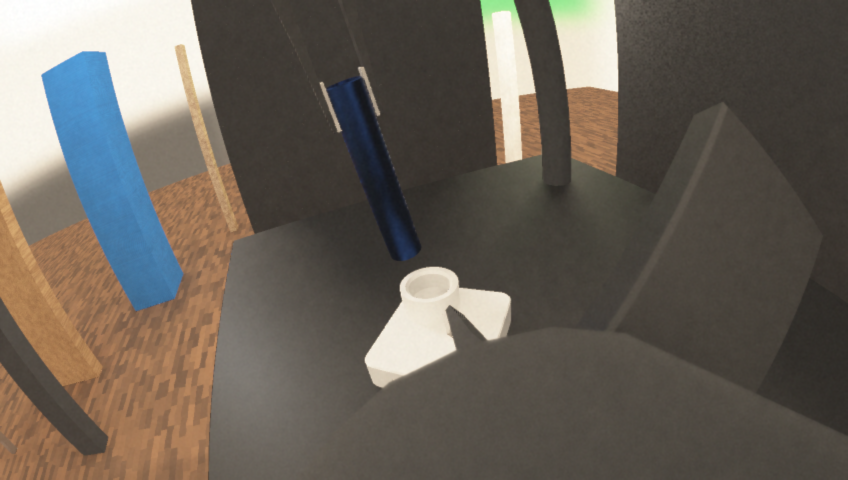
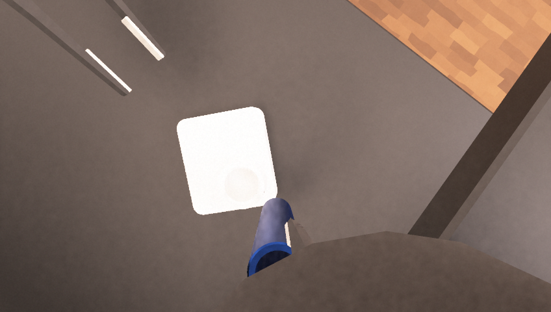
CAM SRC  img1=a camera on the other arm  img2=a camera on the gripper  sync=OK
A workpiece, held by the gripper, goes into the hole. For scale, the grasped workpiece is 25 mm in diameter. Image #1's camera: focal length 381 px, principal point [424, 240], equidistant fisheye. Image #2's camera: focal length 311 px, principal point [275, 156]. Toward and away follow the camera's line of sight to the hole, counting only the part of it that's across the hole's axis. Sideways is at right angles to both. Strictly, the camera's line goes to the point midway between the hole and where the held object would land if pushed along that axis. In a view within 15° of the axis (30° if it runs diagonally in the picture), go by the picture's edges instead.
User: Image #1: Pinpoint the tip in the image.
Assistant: [405, 250]

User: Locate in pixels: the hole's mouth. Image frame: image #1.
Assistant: [428, 283]

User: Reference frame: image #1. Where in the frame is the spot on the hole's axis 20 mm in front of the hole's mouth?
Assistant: [424, 260]

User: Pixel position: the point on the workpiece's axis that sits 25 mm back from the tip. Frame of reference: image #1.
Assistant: [395, 223]

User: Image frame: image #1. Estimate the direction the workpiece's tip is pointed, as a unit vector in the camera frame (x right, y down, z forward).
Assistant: [0.28, 0.80, 0.53]

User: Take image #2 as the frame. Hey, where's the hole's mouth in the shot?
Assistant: [240, 185]

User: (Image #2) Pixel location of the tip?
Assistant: [276, 212]

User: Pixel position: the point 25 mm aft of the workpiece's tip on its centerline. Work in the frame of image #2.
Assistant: [276, 218]

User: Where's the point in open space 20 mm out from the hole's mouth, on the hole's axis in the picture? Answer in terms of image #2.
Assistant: [235, 191]

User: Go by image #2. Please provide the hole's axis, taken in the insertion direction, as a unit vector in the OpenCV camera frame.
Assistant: [0.09, -0.12, 0.99]

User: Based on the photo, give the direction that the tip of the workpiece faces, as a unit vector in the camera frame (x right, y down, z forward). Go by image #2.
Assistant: [0.00, 0.00, 1.00]

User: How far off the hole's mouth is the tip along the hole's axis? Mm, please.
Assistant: 8.9 mm

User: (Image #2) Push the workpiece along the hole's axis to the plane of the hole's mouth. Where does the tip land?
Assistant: [277, 209]

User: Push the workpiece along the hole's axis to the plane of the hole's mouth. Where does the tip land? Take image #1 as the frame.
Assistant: [407, 260]

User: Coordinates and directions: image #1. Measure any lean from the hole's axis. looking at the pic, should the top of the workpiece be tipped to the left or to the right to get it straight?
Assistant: right

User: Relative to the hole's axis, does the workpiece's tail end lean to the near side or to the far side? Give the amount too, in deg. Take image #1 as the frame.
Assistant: 2.6° to the near side

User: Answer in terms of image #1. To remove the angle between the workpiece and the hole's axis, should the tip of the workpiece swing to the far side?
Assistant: No

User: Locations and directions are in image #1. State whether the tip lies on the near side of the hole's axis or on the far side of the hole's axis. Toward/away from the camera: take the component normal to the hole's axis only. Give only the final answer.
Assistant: Far side

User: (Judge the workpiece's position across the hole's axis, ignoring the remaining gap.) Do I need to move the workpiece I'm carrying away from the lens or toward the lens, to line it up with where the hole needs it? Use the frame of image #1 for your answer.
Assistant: I need to move it toward the lens.

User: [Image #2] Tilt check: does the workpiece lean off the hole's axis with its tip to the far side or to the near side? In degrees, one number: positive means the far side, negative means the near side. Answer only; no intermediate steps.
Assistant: 8.6

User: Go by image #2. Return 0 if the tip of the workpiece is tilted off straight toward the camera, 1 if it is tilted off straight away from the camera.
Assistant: 1
